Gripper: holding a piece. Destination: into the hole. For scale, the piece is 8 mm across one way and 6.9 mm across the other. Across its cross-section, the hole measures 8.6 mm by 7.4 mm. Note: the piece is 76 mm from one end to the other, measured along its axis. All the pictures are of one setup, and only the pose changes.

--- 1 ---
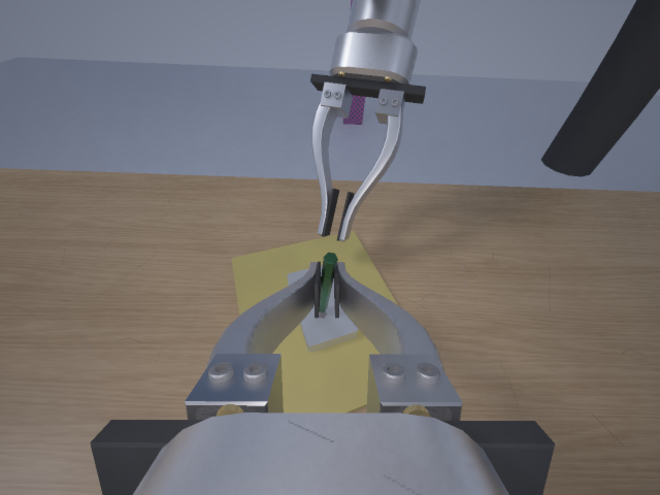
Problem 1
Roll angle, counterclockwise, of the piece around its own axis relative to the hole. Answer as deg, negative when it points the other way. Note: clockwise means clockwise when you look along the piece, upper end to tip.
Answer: 4

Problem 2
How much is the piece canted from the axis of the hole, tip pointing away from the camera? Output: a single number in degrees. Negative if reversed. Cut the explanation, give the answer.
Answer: 10

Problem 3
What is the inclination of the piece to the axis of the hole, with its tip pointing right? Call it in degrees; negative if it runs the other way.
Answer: -3
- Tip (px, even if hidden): [321, 308]
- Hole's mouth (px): [321, 313]
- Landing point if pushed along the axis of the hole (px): [321, 311]
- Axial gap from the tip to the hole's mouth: 5 mm

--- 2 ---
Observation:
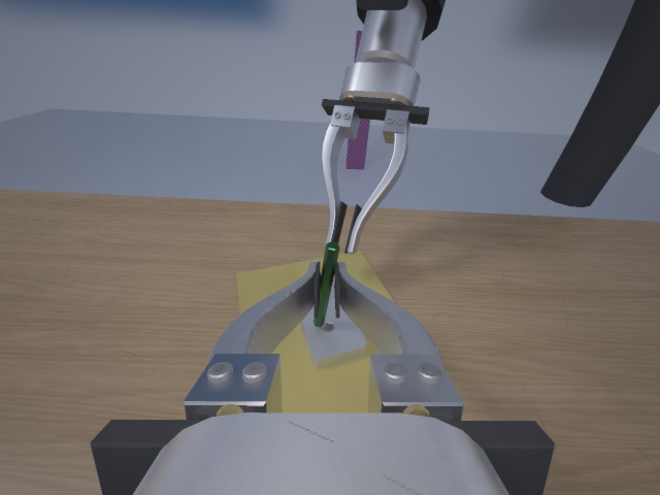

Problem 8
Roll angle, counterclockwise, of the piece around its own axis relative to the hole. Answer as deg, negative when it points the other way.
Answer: 0

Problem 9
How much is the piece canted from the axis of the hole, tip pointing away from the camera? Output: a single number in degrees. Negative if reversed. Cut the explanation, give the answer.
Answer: 3

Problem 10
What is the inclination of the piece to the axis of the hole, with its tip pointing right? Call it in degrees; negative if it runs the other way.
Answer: -5
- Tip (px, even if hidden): [318, 323]
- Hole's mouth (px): [328, 327]
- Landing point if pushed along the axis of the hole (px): [318, 325]
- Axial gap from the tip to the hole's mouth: 3 mm

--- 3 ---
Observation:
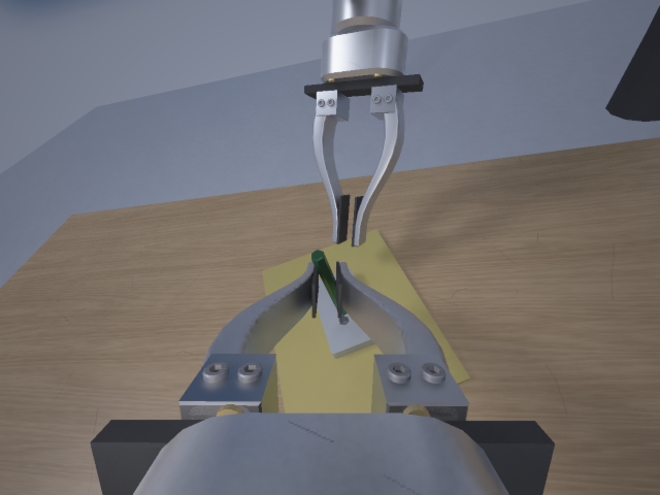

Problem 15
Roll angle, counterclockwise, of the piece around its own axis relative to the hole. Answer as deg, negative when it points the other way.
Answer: -17

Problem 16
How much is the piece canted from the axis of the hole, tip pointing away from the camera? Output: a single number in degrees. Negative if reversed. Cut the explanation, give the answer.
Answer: 3

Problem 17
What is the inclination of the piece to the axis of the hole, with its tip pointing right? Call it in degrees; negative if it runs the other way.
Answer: 3
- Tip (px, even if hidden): [343, 311]
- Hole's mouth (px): [344, 319]
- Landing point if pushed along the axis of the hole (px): [346, 319]
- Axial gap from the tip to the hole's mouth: 14 mm
